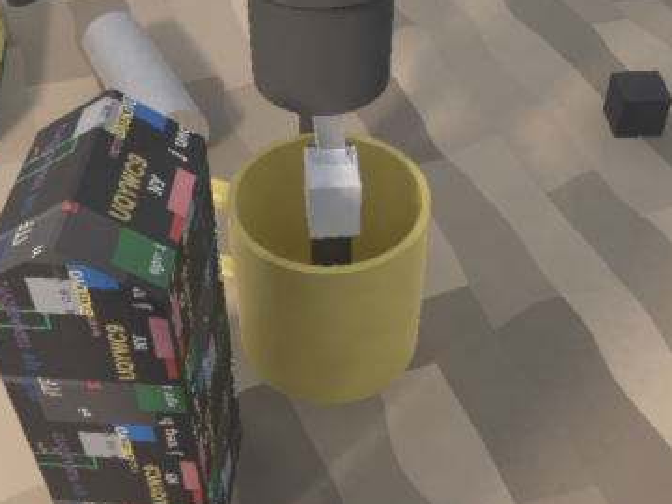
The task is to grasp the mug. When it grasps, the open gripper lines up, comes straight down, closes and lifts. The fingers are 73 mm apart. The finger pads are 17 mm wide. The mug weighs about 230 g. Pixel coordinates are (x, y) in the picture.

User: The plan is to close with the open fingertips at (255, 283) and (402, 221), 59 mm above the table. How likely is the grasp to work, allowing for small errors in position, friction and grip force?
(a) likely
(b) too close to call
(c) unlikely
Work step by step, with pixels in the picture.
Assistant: Way in: a finger hits the mug at (251, 240).
Answer: c
